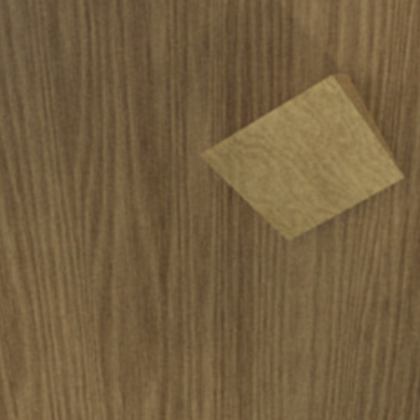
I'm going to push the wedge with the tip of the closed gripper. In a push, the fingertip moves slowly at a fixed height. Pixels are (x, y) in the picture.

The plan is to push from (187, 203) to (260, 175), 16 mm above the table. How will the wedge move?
It slides along with almost no turn.
